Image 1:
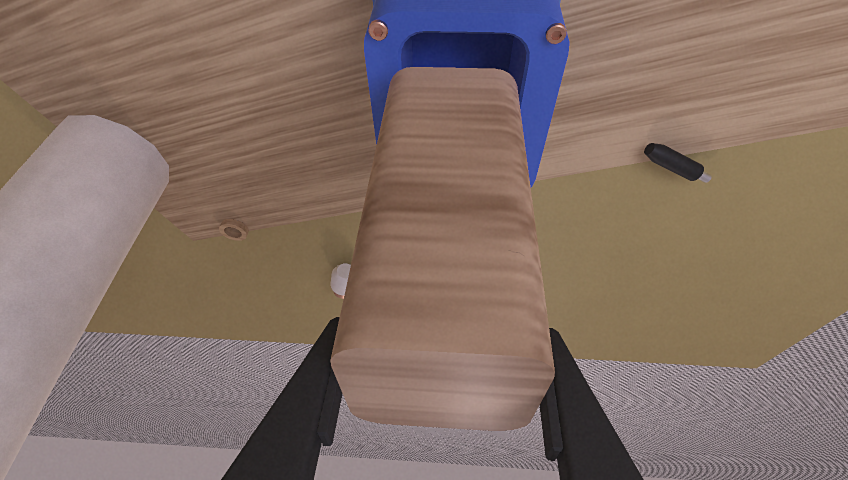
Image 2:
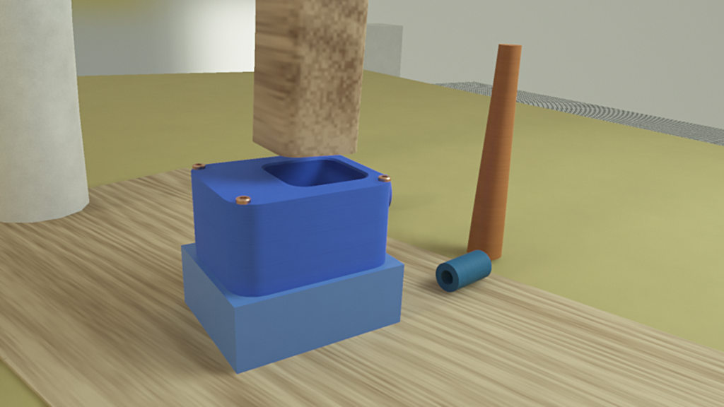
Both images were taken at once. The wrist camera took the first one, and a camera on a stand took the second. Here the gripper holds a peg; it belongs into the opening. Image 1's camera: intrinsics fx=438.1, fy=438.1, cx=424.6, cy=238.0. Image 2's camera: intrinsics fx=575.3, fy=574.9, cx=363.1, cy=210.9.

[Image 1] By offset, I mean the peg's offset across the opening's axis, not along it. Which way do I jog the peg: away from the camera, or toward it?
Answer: toward

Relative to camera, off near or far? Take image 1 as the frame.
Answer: Far

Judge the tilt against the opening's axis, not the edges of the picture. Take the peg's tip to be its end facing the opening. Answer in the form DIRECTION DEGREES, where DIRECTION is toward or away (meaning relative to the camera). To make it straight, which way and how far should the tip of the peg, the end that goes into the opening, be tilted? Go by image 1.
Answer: toward 2.6

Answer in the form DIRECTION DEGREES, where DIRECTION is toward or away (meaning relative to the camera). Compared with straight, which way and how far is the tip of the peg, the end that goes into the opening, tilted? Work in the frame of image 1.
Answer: away 2.6

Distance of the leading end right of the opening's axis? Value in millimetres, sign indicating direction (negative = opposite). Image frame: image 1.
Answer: -3
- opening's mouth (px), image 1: [461, 92]
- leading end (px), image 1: [451, 124]
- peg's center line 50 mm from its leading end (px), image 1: [446, 237]
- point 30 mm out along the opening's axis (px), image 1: [459, 150]
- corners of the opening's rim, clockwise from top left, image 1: [399, 33], [530, 36], [511, 140], [405, 136]
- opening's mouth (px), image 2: [314, 170]
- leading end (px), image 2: [304, 145]
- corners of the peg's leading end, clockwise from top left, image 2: [247, 138], [320, 135], [363, 153], [284, 158]
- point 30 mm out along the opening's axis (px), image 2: [315, 108]
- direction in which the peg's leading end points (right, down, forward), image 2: [-0.08, 0.94, 0.32]
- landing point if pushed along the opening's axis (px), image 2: [303, 170]
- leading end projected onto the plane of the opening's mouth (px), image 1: [452, 102]

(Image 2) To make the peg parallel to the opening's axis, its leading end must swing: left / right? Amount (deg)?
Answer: right, 2.3 degrees

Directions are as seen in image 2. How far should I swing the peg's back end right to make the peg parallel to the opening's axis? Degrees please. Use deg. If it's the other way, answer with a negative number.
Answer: -2.3
